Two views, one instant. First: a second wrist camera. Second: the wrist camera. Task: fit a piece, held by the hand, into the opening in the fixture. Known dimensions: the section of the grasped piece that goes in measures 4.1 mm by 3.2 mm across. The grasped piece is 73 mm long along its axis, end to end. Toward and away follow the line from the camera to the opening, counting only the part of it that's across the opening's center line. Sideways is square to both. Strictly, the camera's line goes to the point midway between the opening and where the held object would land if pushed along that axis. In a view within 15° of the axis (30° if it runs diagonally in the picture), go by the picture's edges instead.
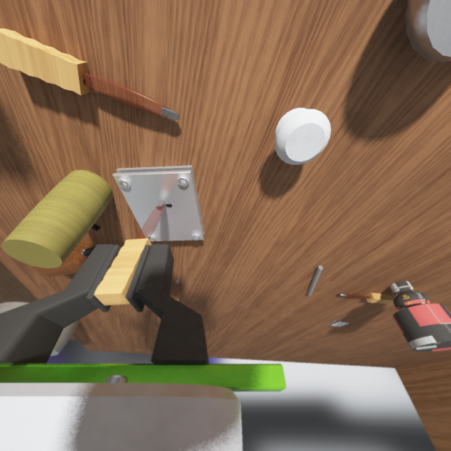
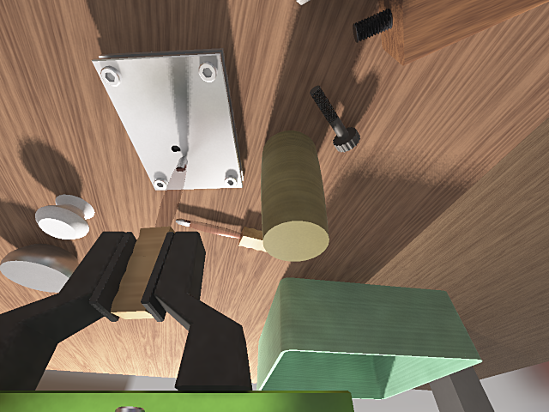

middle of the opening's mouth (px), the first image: (169, 205)
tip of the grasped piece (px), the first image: (163, 200)
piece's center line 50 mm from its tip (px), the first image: (135, 255)
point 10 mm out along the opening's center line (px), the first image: (165, 215)
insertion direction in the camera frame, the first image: [0.00, -0.72, 0.70]
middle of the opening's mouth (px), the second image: (175, 149)
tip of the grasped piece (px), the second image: (184, 157)
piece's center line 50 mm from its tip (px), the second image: (155, 249)
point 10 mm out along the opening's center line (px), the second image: (169, 161)
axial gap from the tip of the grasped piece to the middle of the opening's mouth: 0.000 m
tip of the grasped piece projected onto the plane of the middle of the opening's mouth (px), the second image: (184, 157)
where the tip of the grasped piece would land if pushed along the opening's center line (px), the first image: (163, 200)
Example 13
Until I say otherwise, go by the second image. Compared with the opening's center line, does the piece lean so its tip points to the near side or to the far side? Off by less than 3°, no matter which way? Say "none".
near side
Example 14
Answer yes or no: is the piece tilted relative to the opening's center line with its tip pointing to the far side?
no
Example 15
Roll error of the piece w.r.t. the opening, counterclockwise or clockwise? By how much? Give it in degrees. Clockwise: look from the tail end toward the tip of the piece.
Unclear from this view: somewhere between 5° clockwise and 30° counterclockwise. I'd look again from closer, or from another side.
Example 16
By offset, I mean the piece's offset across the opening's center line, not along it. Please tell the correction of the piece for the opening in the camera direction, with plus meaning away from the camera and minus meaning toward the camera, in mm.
-2 mm
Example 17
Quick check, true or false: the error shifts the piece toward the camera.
False
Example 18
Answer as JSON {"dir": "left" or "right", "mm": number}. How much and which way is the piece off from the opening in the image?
{"dir": "right", "mm": 5}
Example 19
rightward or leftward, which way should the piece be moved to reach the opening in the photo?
leftward
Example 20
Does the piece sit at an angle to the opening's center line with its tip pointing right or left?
left
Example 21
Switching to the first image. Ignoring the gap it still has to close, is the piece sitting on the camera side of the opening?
Yes
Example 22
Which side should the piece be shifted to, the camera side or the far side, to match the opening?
The far side, 3 mm.
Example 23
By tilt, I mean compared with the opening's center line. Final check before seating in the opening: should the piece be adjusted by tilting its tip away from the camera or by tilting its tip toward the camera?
It should be adjusted by tilting its tip 6° toward the camera.
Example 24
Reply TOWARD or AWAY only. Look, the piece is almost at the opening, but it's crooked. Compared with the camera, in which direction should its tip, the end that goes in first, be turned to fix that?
TOWARD
